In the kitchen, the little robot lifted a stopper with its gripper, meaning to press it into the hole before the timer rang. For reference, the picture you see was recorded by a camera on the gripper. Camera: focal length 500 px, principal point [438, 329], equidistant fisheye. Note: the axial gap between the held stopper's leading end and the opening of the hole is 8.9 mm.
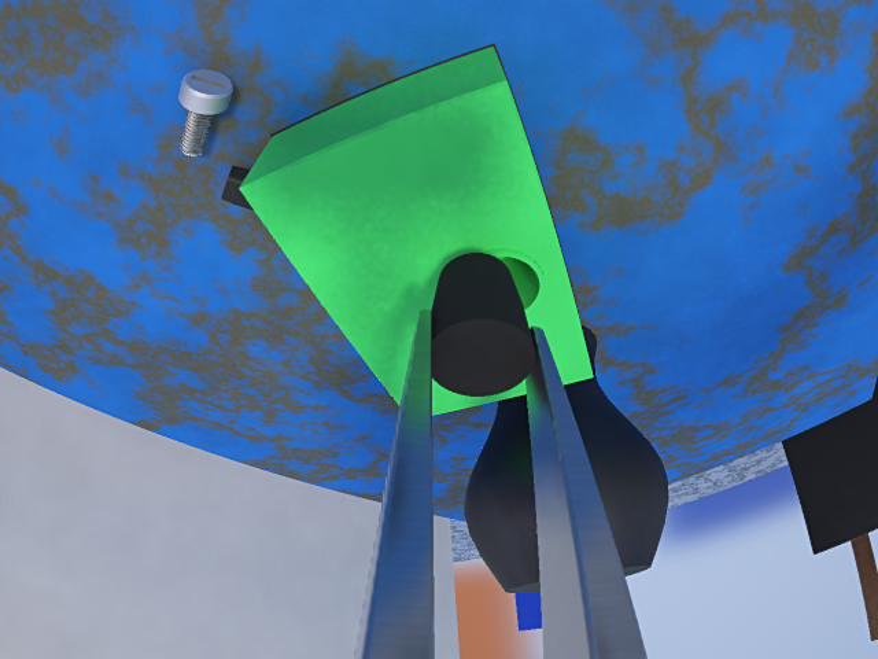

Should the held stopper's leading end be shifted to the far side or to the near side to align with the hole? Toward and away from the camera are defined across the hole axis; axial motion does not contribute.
far side
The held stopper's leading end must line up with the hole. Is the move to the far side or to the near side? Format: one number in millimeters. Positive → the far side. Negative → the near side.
11.3
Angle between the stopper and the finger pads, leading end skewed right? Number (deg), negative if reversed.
2.0
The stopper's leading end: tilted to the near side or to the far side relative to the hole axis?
far side
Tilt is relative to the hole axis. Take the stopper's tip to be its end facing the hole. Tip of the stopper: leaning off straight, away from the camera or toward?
Away
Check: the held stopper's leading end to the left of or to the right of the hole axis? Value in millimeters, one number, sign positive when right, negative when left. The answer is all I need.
-7.9
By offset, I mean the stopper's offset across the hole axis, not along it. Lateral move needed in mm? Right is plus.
7.9 mm
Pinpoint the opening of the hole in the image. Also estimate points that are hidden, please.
[499, 289]
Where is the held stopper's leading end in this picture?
[475, 283]
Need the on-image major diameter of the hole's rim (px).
82 px
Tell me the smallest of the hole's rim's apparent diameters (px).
61 px
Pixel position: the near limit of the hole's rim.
[496, 256]
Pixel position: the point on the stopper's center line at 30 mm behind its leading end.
[479, 347]
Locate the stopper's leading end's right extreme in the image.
[512, 279]
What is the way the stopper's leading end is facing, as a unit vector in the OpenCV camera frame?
[0.01, -0.67, 0.74]
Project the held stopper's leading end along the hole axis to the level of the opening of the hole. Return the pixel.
[474, 266]
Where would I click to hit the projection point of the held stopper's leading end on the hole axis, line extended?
[501, 306]
